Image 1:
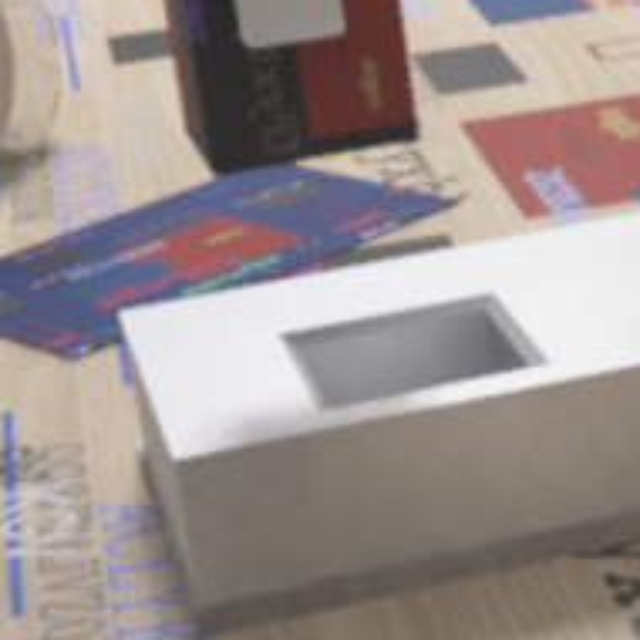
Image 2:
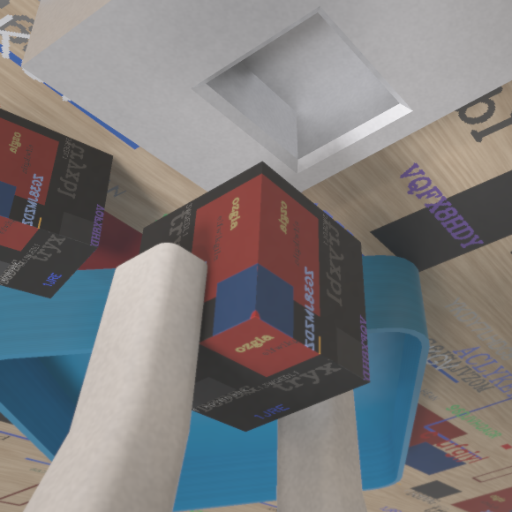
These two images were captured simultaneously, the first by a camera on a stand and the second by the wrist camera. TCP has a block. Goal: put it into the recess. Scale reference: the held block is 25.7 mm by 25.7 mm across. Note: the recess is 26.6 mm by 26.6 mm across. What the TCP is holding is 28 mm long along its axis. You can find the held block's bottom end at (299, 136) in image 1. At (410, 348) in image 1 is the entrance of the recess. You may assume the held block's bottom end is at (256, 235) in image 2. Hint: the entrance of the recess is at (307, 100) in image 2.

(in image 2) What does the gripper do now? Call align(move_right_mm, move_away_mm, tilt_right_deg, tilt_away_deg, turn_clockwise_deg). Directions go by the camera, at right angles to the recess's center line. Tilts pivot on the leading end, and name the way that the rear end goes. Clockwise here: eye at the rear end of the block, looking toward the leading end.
align(9.5, -4.0, 2, 2, 0)
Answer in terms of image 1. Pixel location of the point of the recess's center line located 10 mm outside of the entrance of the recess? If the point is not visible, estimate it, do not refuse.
(401, 276)
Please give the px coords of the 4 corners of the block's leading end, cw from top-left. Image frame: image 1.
(185, 133), (378, 99), (420, 140), (213, 177)
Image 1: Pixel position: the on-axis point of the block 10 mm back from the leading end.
(287, 59)
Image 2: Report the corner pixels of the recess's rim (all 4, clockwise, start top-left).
(205, 90), (318, 18), (400, 109), (298, 165)
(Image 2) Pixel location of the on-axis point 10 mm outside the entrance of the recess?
(309, 136)
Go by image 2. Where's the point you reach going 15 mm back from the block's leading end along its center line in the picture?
(253, 307)
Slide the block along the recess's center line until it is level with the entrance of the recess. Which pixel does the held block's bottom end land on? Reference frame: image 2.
(257, 114)
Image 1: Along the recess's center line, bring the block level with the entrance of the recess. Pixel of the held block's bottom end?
(332, 355)
